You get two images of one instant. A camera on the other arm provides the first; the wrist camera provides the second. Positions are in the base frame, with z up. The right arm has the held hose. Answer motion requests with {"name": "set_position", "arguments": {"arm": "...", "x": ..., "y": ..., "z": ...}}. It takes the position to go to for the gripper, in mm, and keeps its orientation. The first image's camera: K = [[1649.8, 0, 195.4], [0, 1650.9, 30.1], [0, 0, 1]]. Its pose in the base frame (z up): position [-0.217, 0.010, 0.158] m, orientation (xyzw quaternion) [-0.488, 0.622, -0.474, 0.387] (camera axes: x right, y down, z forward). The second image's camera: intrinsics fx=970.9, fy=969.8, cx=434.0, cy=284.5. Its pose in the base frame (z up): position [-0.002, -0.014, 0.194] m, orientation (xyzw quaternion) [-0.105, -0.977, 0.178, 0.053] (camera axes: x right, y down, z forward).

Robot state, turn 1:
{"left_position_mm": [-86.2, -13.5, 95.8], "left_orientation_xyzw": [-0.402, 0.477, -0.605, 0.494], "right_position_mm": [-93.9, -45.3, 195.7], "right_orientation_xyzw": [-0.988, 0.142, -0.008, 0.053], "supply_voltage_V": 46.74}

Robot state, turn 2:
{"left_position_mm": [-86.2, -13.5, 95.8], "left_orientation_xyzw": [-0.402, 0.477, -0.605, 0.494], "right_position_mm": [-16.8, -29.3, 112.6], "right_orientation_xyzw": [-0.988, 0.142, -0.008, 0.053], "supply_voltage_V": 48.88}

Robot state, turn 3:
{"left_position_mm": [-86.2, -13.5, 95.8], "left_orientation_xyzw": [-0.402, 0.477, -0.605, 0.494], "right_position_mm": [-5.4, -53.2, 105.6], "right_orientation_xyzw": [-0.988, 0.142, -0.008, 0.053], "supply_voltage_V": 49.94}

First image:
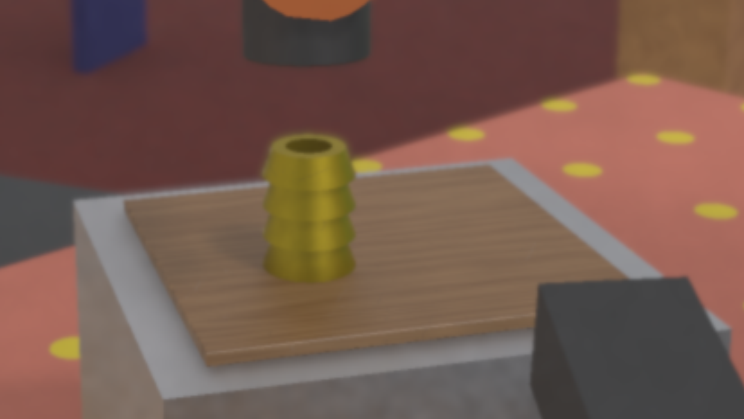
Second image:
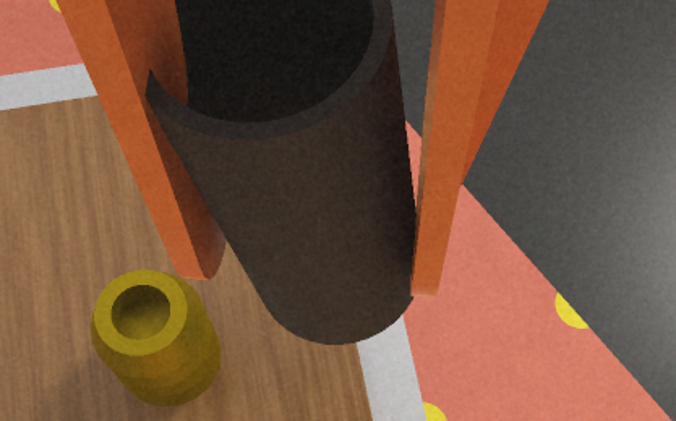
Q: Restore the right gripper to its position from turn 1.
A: {"name": "set_position", "arguments": {"arm": "right", "x": -93.9, "y": -45.3, "z": 195.7}}
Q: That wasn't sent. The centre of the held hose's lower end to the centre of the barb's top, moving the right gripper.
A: {"name": "set_position", "arguments": {"arm": "right", "x": 19.1, "y": -60.8, "z": 84.0}}
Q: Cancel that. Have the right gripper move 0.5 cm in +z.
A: {"name": "set_position", "arguments": {"arm": "right", "x": -5.4, "y": -53.2, "z": 110.6}}
